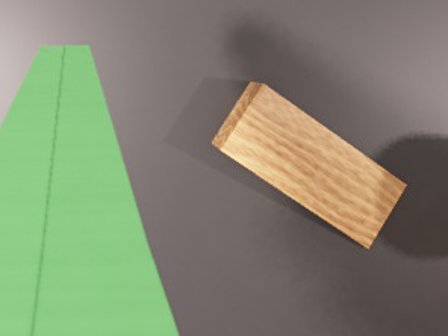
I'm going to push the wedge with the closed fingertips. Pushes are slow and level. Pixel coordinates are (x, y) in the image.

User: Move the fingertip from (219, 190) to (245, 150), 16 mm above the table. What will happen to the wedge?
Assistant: It slides, and turns clockwise by about 10° (seen from above).
